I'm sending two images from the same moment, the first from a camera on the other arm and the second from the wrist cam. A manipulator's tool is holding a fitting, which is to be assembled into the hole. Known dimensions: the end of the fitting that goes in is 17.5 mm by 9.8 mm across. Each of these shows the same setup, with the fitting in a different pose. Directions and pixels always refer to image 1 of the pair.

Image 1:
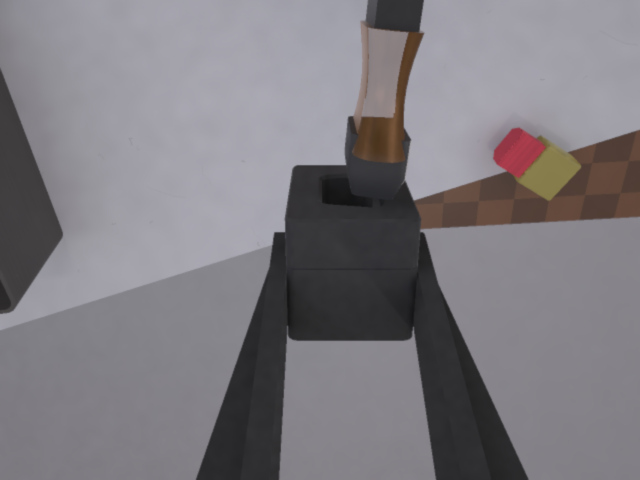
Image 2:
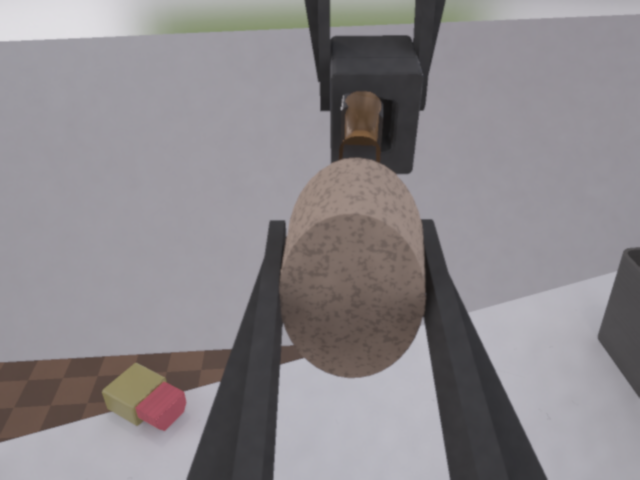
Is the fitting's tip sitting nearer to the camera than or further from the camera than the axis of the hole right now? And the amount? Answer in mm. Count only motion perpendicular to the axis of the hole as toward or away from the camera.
Nearer, 4.0 mm
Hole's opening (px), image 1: [349, 188]
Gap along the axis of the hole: 1.9 mm

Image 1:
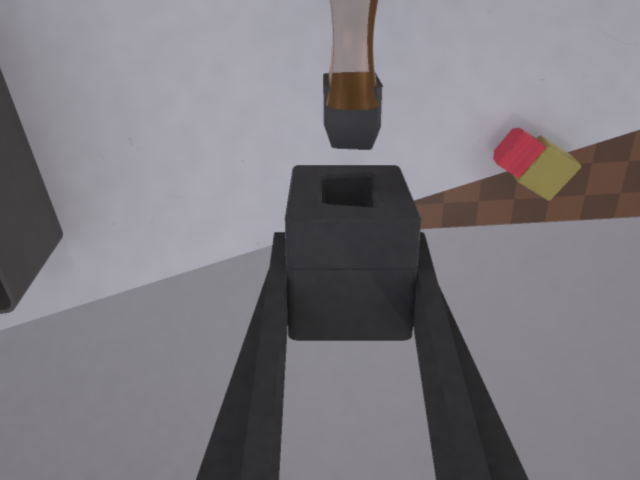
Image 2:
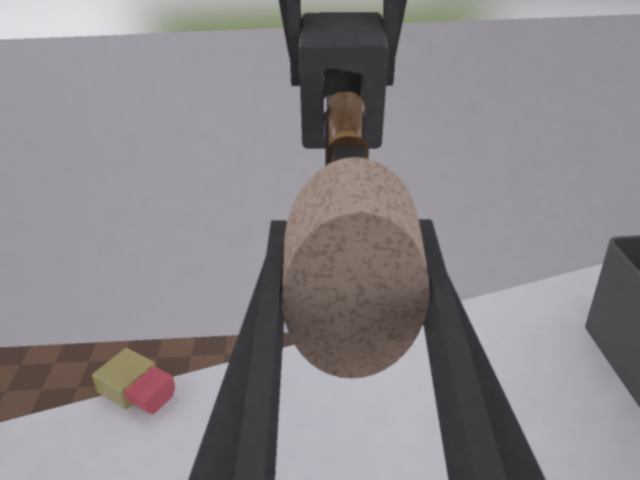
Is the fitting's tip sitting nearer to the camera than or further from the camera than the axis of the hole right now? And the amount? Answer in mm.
Nearer, 0.2 mm
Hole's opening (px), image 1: [349, 188]
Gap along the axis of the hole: 9.3 mm
